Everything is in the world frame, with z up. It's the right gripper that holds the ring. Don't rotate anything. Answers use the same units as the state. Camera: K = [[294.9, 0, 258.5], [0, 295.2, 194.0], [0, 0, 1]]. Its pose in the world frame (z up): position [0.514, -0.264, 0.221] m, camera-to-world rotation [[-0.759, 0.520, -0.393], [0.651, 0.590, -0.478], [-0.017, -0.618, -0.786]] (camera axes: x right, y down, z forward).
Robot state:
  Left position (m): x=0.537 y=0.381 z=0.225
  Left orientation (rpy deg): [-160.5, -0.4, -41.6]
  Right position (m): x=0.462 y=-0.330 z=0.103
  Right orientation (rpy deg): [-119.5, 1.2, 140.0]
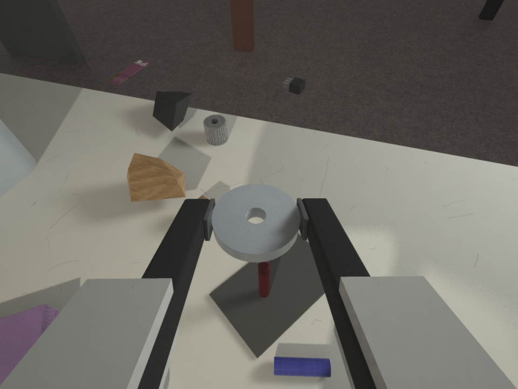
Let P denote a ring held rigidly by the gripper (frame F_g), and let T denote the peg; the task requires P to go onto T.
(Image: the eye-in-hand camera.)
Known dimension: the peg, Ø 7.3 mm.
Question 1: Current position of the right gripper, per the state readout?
x=0.462 y=-0.330 z=0.103
